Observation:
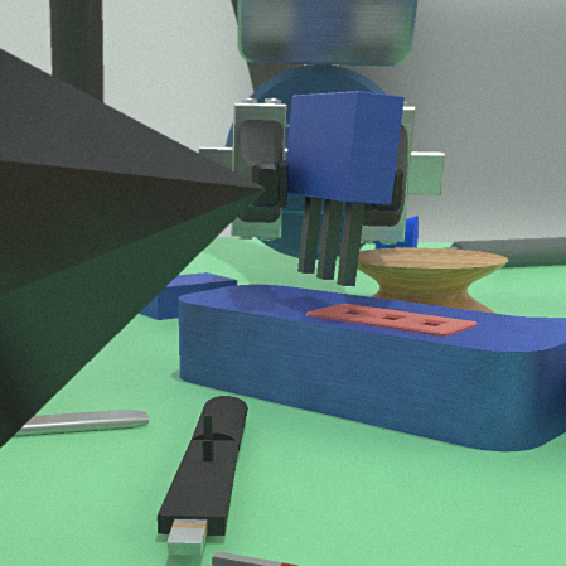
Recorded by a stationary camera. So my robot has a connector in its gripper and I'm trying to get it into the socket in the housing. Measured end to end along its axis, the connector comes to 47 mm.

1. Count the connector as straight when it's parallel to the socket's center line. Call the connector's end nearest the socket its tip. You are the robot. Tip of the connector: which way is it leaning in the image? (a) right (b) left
b
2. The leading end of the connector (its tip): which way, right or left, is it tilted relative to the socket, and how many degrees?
Left, 5°
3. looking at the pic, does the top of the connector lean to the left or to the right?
right
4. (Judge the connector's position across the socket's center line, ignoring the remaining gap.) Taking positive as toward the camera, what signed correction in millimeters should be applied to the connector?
+11.5 mm
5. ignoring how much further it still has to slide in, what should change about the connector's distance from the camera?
make it closer
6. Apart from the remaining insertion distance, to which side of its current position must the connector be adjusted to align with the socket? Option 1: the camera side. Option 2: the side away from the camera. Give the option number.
1
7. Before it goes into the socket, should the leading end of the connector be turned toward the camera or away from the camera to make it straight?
away
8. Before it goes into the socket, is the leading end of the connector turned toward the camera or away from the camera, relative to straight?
toward
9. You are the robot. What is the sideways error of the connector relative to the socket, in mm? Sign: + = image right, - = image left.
-17.5 mm
